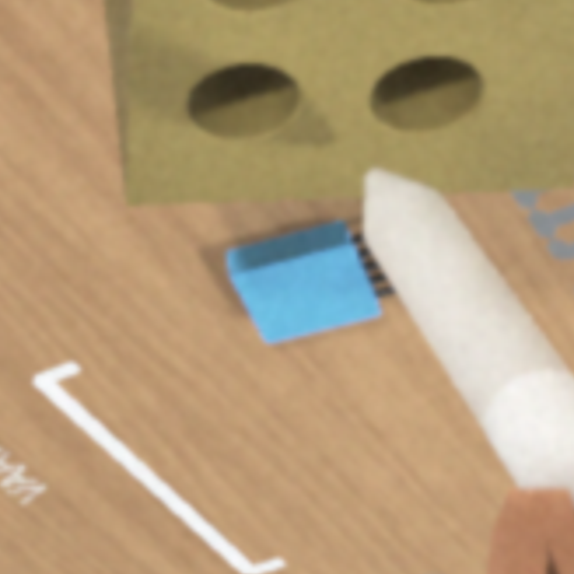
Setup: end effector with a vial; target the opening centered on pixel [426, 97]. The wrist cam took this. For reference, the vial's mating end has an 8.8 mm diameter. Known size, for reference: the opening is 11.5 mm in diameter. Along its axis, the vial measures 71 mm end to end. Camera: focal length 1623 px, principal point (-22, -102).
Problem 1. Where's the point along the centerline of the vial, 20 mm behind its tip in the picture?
(458, 300)
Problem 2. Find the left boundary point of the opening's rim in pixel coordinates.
(370, 110)
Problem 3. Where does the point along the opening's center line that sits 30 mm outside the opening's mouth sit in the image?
(503, 347)
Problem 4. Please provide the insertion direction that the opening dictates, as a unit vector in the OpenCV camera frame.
[-0.02, -0.65, 0.76]
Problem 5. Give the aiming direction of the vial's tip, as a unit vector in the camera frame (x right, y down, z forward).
[-0.17, -0.41, 0.90]
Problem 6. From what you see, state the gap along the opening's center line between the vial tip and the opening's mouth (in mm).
4
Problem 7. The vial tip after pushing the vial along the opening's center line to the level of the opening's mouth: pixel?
(367, 145)
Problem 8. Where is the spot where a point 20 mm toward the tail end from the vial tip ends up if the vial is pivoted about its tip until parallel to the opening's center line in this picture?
(419, 342)
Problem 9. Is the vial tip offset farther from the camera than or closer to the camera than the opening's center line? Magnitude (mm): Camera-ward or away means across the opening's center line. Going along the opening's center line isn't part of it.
5 mm farther
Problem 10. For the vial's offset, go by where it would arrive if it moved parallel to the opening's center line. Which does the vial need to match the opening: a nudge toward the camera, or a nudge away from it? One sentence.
It needs a nudge toward the camera.
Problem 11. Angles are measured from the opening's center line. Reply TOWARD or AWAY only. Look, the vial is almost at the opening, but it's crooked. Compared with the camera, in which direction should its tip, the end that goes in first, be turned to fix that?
TOWARD
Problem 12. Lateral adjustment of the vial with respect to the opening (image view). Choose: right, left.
Right
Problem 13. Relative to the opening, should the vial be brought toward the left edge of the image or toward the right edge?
It should be brought toward the right edge.
